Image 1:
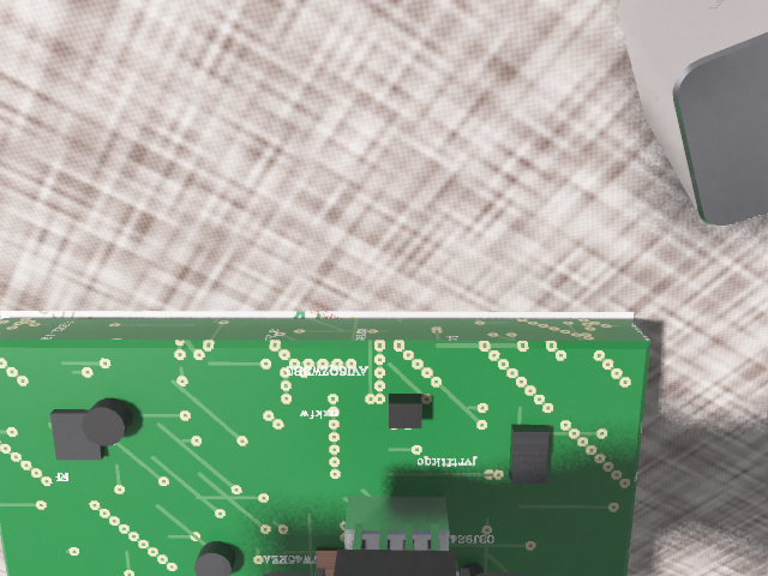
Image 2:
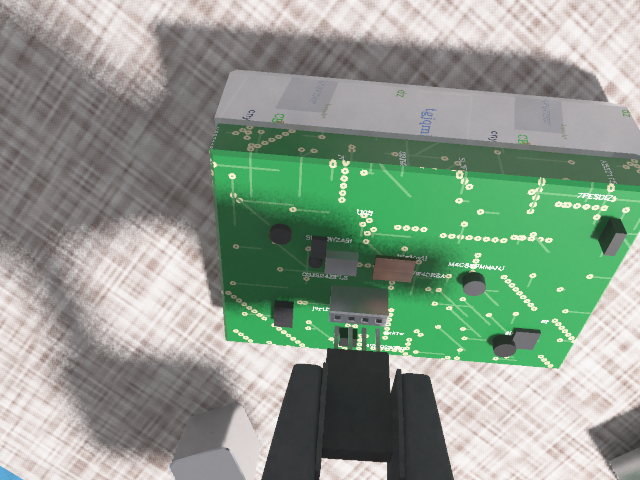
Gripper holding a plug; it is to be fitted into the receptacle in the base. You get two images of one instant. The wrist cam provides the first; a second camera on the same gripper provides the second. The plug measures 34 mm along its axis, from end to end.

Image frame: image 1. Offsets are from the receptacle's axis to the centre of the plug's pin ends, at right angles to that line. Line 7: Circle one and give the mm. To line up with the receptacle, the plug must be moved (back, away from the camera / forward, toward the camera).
Back, away from the camera, 3 mm
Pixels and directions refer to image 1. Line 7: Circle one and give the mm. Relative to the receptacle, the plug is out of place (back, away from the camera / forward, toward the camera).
Forward, toward the camera, 3 mm
